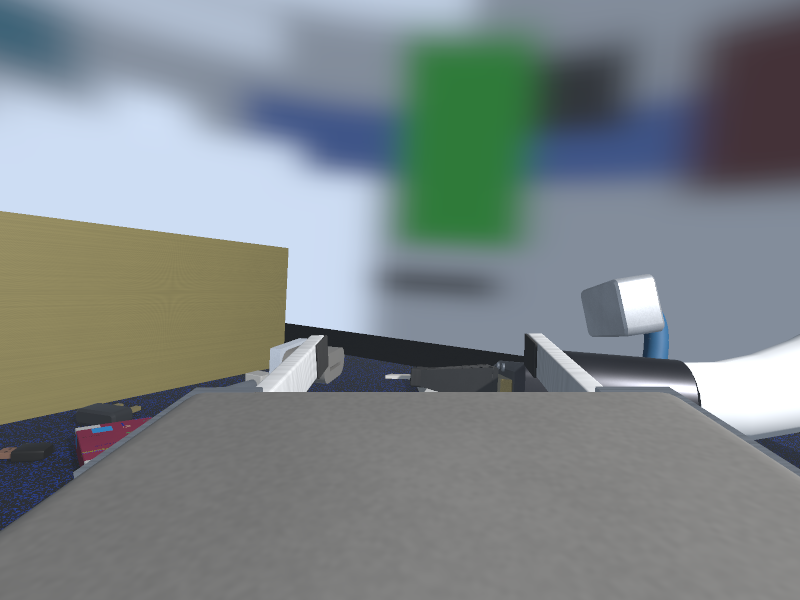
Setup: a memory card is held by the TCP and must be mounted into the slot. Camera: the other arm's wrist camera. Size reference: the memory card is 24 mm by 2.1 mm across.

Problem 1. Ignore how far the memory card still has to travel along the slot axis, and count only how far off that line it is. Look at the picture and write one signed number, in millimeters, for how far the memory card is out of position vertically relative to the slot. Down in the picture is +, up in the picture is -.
+3.4 mm

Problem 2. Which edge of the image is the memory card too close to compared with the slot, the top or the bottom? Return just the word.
bottom

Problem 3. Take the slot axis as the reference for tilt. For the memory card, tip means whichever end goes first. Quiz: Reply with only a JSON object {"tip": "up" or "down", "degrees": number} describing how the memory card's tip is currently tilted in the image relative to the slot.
{"tip": "down", "degrees": 4}
